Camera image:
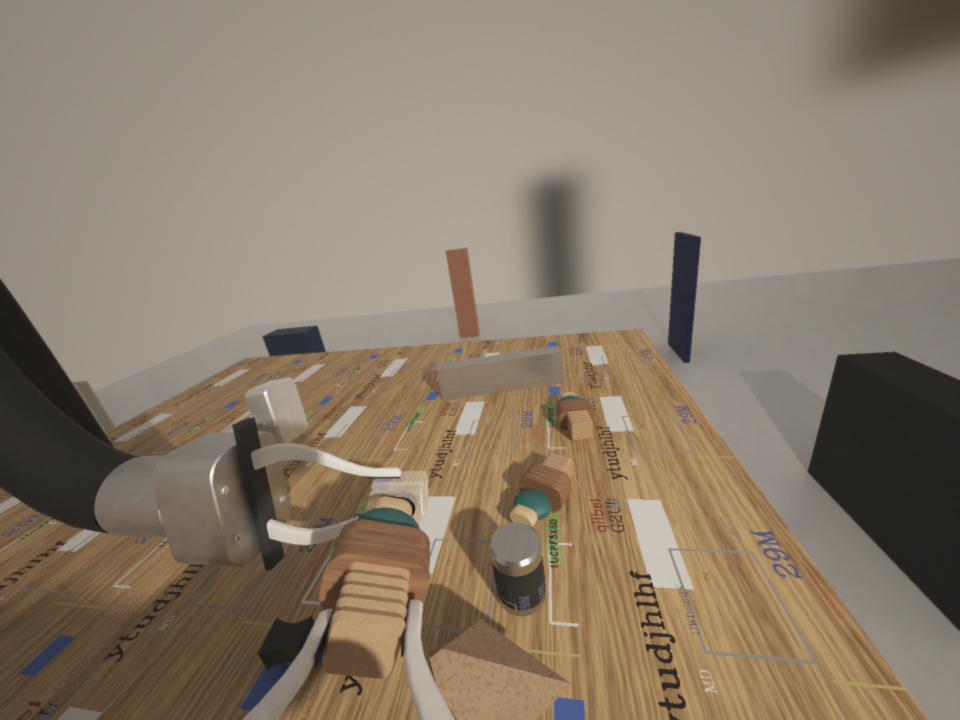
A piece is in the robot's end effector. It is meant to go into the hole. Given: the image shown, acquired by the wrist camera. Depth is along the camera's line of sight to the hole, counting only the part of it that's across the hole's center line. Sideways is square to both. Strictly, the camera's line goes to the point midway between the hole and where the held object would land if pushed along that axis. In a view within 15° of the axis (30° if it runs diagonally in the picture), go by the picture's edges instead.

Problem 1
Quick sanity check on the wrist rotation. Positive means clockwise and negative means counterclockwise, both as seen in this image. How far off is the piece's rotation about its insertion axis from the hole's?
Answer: 16.0°
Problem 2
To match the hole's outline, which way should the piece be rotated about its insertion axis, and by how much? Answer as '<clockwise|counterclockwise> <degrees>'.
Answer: counterclockwise 16.0
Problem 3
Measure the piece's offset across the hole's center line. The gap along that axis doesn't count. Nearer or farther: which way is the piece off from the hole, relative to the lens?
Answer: Nearer
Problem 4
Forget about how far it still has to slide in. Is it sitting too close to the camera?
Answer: Yes
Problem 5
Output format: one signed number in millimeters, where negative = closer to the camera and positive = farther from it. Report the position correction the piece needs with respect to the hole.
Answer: 11.6
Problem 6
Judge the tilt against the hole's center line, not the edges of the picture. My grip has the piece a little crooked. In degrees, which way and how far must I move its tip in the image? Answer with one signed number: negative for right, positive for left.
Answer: -5.3°
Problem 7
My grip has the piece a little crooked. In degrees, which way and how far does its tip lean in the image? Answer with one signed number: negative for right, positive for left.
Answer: 5.3°
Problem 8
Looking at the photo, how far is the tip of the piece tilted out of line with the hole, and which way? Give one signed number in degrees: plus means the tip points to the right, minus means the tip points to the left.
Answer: -5.3°
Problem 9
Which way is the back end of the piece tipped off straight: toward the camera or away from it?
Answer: The back end is tipped toward the camera.
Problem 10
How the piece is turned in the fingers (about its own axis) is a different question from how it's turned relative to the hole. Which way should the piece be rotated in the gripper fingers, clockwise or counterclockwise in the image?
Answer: Counterclockwise
